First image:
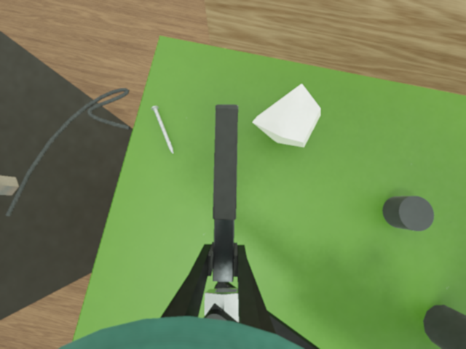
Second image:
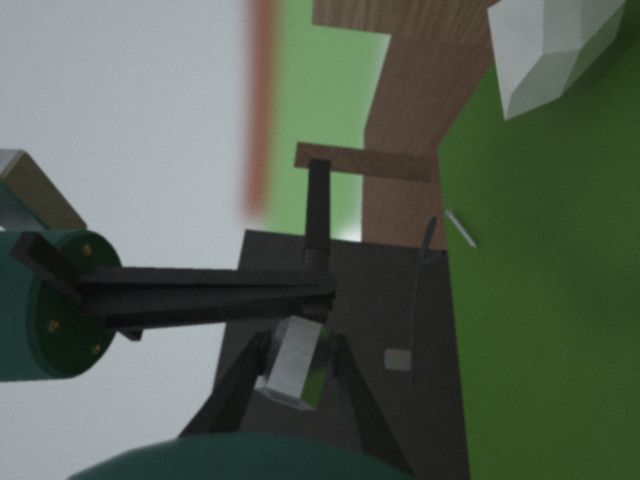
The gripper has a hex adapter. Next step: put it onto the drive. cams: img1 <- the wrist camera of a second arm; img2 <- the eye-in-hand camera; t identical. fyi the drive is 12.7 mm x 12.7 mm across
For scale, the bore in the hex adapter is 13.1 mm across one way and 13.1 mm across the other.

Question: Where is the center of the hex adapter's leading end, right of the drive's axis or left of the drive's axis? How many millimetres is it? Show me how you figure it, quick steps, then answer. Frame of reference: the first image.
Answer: Leading end at x=226, y=290, drive at x=223, y=277
Gap along the axis ≈ 6.3 mm
Pushed straight on, it lands at x=226, y=279
Its miss has a component of 3.1 px right
Scale that way ≈ 1.61 px/mm
Offset = 3.1 / 1.61 = 1.9 mm
Answer: Right, 1.9 mm
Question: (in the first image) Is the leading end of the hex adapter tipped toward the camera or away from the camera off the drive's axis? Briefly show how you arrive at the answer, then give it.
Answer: Leading end at x=226, y=290
10 mm back along its center line: x=226, y=309
If it were straight, that would be at x=225, y=307
The difference has a component of 2.3 px toward the camera
At about 0.87 px/mm, that's 2.3 / 0.87 = 2.6 mm
Its back end leans asin(2.6 / 10) = 15° that way, so its leading end points away from the camera
Answer: Away
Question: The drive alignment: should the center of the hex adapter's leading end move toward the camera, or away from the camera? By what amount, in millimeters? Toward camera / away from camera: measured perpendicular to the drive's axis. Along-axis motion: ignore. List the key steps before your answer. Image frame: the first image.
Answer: The first image: leading end at x=226, y=290, drive at x=223, y=277
The second image: leading end at x=307, y=329, drive at x=314, y=318
Let g be the gap along the axis, d the offset away from the first image's camera, and s the offset to the right in the first image
s ≈ 1.9 mm
In the first image it looks 7.1 mm out along the axis: 0.94 g - 0.35 d = 7.1
In the second image it looks -3.2 mm across the axis (right is positive): 1.0 d + 0.08 s = -3.2
Solving: g = 6.3 mm, d = -3.4 mm
Answer: Away, 3.4 mm
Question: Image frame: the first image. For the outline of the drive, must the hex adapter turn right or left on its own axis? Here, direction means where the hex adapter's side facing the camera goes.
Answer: Right
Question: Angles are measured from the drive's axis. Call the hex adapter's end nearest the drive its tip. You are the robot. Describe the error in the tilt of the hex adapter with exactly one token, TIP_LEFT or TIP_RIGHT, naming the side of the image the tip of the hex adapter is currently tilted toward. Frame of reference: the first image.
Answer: TIP_LEFT
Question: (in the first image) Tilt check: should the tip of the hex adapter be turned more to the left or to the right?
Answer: right
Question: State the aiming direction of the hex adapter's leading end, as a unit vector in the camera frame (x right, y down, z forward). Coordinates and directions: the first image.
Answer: [-0.02, -0.93, 0.36]
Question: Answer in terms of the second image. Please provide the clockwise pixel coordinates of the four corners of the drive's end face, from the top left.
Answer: x=301, y=313, x=328, y=314, x=325, y=323, x=301, y=322
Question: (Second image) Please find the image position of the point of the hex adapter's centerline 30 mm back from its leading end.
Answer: x=285, y=396
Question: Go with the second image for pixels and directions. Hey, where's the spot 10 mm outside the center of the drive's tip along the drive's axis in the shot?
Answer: x=313, y=339
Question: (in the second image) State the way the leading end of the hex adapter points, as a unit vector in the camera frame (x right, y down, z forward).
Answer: [0.29, -0.74, 0.61]
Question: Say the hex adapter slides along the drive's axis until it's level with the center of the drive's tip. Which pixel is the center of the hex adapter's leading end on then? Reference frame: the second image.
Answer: x=307, y=316
